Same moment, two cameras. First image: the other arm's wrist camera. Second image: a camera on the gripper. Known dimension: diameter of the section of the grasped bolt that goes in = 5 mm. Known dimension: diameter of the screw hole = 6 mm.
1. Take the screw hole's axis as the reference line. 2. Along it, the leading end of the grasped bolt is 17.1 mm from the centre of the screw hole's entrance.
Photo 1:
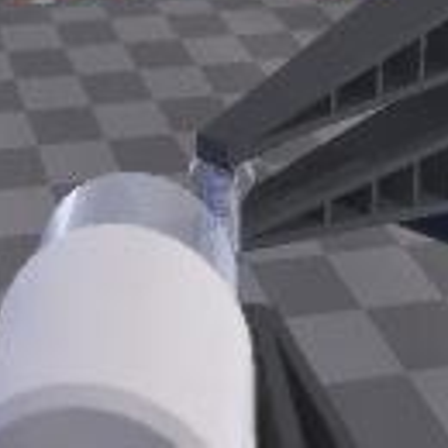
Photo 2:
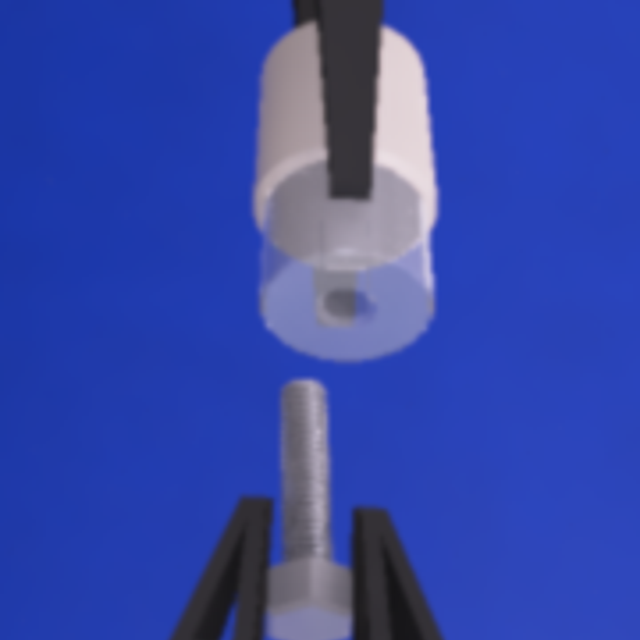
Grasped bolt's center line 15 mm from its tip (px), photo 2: (306, 536)
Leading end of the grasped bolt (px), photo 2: (303, 392)
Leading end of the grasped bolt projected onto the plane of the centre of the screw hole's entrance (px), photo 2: (305, 259)

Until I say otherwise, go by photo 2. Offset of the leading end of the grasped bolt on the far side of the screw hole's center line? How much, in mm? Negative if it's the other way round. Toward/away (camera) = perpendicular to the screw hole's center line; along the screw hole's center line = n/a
-9

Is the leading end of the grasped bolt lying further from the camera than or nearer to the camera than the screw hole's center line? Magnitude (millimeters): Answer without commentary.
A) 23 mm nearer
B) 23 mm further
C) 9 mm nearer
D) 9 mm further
C
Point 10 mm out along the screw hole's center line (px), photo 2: (347, 383)
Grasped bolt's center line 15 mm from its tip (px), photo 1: (220, 194)
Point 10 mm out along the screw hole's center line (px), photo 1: (143, 227)
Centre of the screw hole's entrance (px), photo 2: (346, 309)
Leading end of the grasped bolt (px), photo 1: (218, 255)
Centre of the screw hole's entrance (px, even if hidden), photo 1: (136, 271)
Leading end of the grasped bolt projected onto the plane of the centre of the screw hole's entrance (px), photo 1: (216, 335)
